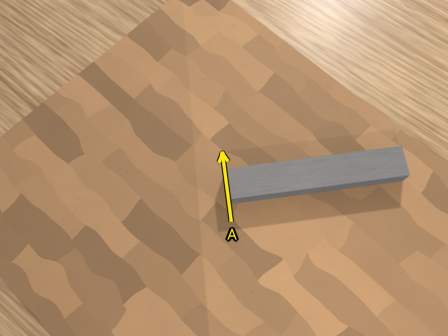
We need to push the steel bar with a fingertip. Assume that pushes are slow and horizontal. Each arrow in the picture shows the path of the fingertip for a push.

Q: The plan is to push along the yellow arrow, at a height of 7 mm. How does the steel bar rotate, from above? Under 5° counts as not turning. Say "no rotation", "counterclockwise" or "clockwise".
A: clockwise

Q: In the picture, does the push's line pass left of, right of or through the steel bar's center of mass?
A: Left of it

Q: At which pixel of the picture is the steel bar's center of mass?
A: [314, 175]

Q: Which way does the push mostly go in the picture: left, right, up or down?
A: up
